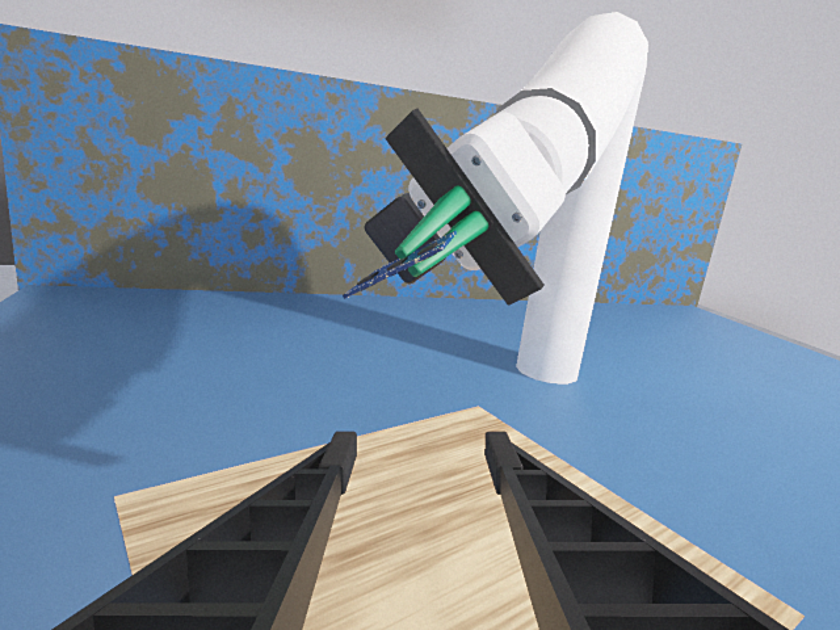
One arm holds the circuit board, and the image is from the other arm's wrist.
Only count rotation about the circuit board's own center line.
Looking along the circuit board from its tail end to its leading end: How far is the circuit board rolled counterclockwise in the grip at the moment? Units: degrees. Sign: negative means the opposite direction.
10

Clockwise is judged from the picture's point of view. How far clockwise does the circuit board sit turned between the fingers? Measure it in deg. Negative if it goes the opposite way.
10

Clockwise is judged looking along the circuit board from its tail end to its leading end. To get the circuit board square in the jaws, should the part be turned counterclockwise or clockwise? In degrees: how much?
10° clockwise
